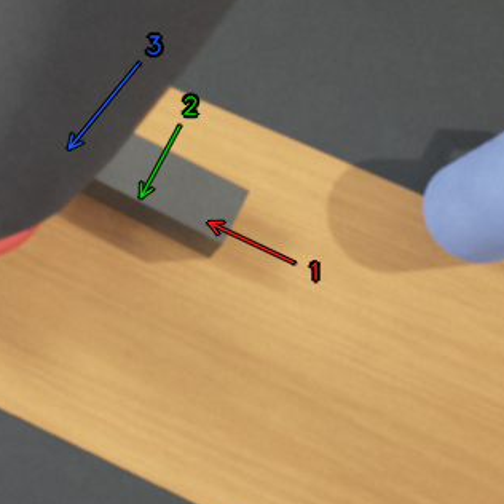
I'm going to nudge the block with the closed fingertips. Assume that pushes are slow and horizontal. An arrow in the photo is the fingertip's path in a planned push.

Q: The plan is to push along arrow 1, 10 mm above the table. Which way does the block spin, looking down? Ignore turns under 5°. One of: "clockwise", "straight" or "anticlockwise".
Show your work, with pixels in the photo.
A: The push goes from [294, 262] to [209, 222].
In the photo, it goes mostly left.
The center of mass is at [152, 188]. Projected to the push's height, it's at [150, 194].
The push's line passes through the center of mass.
Pushing left, through the center of mass, slides it with almost no turn.
Answer: straight
